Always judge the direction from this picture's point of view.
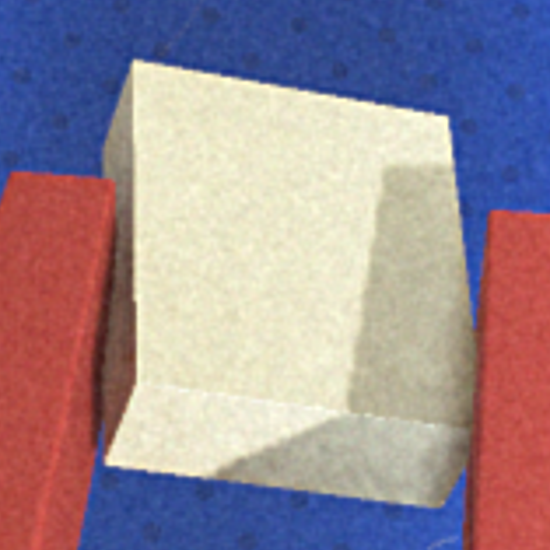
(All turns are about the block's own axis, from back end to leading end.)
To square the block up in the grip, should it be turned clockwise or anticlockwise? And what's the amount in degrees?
16° anticlockwise
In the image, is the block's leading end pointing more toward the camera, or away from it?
away
